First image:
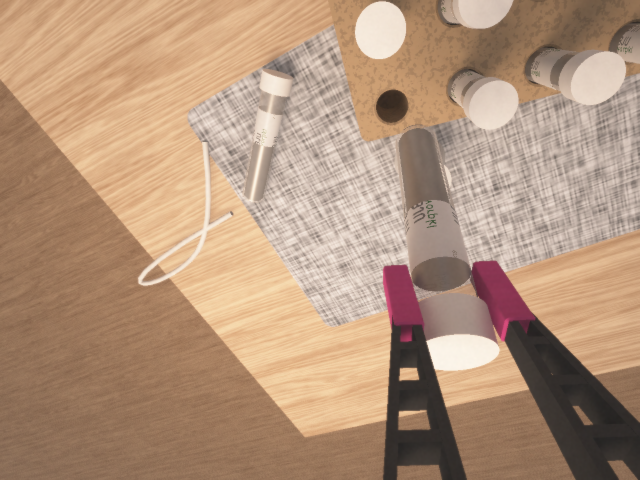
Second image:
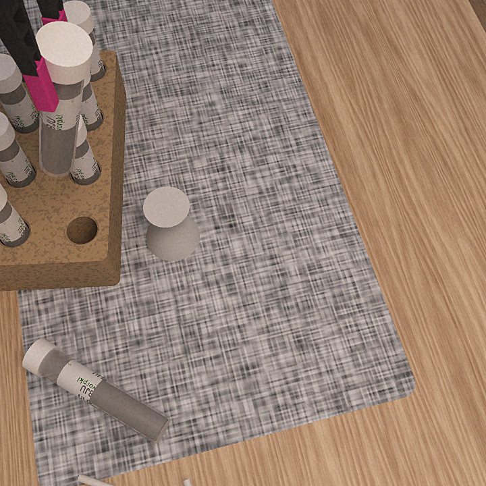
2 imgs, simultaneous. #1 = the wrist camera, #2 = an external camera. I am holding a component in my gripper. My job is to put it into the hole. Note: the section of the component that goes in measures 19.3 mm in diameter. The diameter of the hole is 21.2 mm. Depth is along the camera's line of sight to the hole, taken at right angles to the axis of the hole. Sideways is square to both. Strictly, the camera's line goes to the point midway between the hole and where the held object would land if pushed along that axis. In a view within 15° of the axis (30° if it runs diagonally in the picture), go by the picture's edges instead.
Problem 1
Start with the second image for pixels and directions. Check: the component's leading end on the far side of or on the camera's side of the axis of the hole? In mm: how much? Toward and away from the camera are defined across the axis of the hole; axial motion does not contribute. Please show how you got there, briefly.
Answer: Tip at [56, 163], hole at [81, 229]
Gap along the axis ≈ 75.2 mm
Pushed straight in, it lands at [86, 221]
Its miss has a component of 5.1 px away from the camera
Scale that way ≈ 1.28 px/mm
Offset = 5.1 / 1.28 = 4.0 mm
Final answer: Far side, 4.0 mm
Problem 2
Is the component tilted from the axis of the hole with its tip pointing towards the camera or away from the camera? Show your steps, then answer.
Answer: Tip at [56, 163]
50 mm back along its center line: [59, 115]
If it were straight, that would be at [29, 109]
The difference has a component of 14.6 px towards the camera
At about 1.62 px/mm, that's 14.6 / 1.62 = 9.0 mm
Its rear end leans asin(9.0 / 50) = 10° that way, so its tip points away from the camera
Final answer: Away
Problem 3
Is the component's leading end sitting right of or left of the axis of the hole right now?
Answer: Right
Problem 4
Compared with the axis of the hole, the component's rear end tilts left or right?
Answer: Right
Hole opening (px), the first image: [392, 106]
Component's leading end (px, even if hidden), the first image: [415, 141]
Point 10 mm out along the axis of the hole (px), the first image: [393, 110]
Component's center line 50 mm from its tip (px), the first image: [429, 215]
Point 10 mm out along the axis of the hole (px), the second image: [78, 222]
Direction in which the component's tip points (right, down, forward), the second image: [-0.31, 0.36, 0.88]
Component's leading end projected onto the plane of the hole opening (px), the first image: [402, 108]
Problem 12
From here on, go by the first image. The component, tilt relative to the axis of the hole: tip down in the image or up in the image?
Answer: Up
